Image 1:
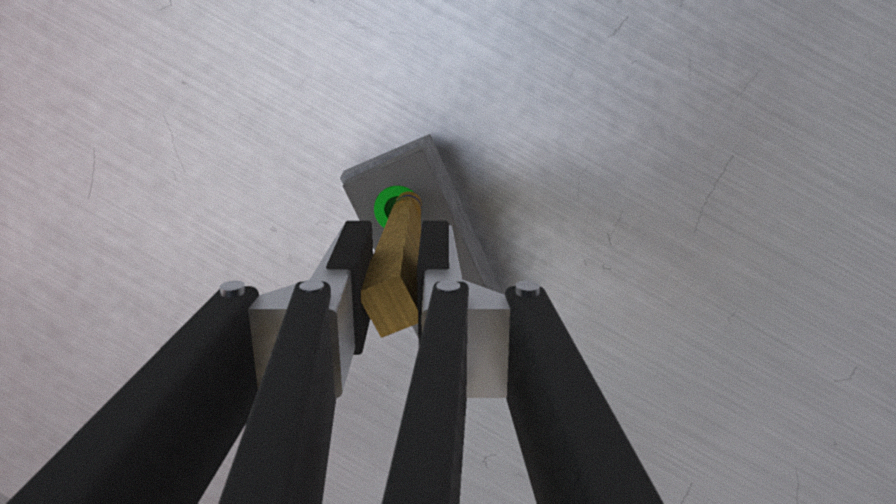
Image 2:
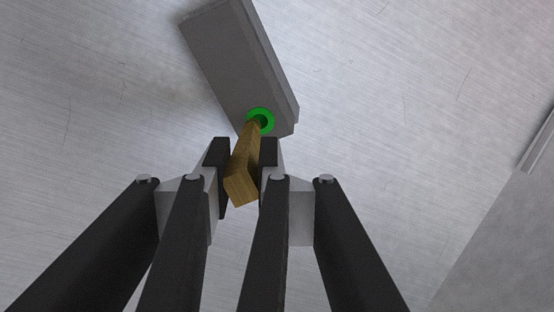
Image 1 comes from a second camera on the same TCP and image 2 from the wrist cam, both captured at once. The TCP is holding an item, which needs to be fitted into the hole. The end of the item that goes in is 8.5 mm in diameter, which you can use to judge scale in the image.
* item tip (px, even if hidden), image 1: [408, 203]
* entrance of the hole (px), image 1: [397, 209]
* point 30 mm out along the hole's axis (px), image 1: [398, 227]
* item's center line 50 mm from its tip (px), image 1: [398, 261]
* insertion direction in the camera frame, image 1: [-0.08, -0.23, 0.97]
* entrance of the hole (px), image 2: [259, 121]
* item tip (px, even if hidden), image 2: [252, 125]
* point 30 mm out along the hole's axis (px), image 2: [251, 148]
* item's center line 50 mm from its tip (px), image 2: [245, 161]
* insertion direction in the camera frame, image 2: [0.08, -0.49, 0.87]
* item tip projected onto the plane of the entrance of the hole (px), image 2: [252, 124]
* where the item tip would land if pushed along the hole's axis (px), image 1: [408, 203]

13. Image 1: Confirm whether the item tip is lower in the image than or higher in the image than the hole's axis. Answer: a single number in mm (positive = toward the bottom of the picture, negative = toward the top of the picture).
-2

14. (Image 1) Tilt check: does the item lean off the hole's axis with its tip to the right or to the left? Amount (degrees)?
right, 5°

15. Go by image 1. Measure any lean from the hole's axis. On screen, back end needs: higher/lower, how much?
Higher, 8°

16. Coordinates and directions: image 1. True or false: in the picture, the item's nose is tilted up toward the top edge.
True

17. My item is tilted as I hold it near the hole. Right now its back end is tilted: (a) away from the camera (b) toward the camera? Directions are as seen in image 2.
b

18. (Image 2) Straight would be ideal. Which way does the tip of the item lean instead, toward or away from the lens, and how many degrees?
Away from the lens, 9°
